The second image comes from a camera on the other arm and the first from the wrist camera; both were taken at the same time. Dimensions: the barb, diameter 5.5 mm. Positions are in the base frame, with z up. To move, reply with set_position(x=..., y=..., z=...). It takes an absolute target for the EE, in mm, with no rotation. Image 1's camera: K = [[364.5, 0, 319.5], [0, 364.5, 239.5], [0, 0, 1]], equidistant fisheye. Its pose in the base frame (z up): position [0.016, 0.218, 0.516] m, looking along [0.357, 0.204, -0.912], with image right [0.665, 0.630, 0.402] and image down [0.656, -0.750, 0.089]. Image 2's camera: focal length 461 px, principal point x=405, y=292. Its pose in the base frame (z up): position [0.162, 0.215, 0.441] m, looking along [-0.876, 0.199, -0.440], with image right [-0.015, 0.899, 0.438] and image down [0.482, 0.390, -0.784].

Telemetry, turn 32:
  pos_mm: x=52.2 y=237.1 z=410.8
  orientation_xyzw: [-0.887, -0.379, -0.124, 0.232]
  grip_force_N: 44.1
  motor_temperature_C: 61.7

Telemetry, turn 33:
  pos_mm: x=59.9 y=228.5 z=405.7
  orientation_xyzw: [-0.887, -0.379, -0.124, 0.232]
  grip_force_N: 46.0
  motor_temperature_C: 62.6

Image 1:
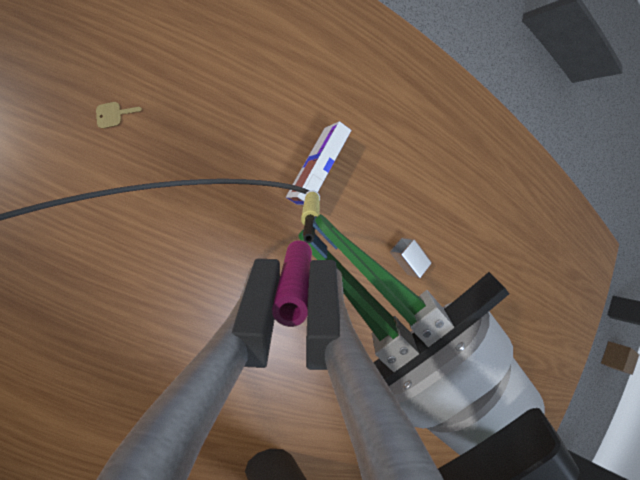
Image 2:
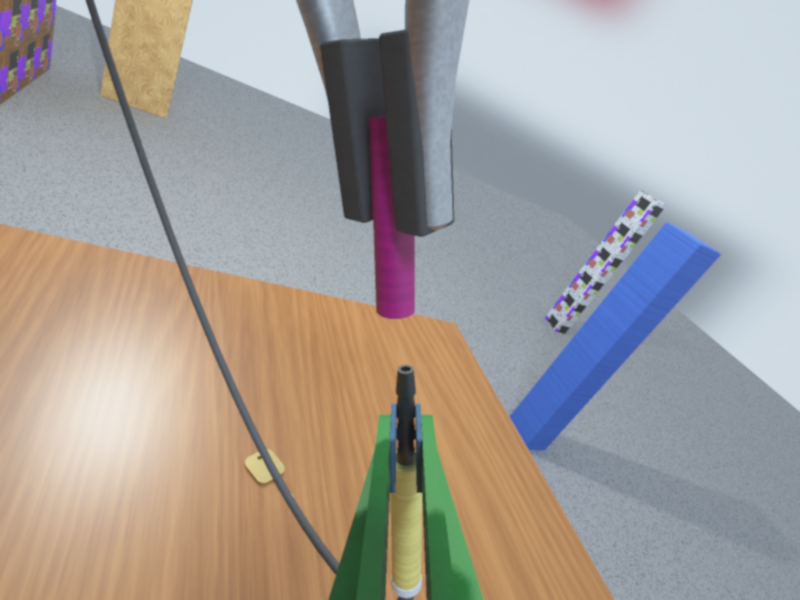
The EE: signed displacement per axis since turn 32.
x=7.7 y=-8.6 z=-5.1
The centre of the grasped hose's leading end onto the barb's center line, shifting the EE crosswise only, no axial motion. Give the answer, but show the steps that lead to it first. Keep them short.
Now at x=59.9 y=228.5 z=405.7
Move by x=2.0 y=2.1 z=1.3
x: 59.9 + 2.0 = 61.9
y: 228.5 + 2.1 = 230.6
z: 405.7 + 1.3 = 407.0
Answer: set_position(x=61.9, y=230.6, z=407.0)
